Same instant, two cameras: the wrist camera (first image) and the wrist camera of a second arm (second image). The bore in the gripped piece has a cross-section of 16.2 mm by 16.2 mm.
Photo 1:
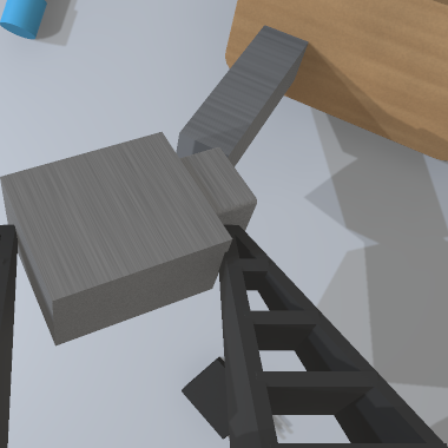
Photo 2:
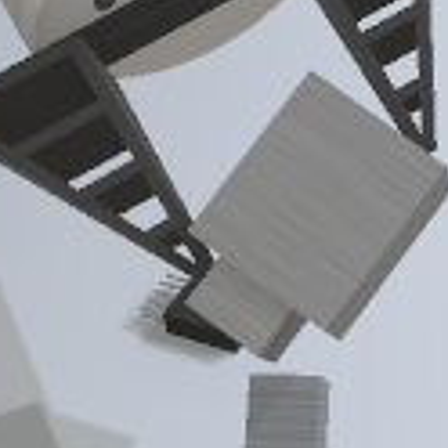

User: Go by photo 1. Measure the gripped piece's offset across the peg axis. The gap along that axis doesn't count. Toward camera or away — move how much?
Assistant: 6 mm away from the camera.

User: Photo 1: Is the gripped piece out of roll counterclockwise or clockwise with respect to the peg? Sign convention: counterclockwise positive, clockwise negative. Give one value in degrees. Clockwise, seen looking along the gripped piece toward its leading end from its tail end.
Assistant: 0

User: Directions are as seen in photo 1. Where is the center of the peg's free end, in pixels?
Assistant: [199, 162]

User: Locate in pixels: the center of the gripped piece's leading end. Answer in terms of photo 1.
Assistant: [229, 197]

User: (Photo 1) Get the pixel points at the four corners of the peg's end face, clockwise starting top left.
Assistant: [179, 132], [228, 155], [218, 190], [173, 168]

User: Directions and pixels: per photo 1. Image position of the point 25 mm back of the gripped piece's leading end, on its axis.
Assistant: [146, 223]

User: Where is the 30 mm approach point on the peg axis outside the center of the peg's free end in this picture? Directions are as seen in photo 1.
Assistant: [146, 234]

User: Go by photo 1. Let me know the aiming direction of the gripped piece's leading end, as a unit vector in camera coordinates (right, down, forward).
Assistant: [0.92, -0.31, 0.25]

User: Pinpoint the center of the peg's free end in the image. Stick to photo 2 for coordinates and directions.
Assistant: [290, 378]

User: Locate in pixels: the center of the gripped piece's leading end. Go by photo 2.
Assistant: [231, 334]

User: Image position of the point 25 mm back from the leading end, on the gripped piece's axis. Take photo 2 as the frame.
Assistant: [298, 244]

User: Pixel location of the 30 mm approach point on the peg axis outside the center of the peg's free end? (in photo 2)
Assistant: [298, 247]

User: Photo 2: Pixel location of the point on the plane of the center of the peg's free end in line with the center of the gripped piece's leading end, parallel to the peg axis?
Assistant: [228, 374]

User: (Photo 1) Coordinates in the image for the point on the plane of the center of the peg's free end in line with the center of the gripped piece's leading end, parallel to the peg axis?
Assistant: [243, 175]

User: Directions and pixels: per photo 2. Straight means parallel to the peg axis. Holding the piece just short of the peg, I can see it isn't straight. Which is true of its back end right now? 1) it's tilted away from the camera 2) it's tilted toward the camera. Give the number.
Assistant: 2
